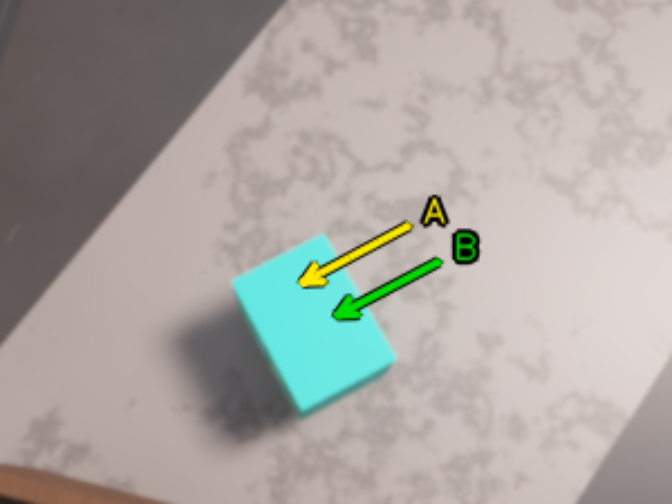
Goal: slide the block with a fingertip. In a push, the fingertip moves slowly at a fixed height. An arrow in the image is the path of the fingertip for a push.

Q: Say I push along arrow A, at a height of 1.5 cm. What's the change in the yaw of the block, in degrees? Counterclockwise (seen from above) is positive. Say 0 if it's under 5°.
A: 33
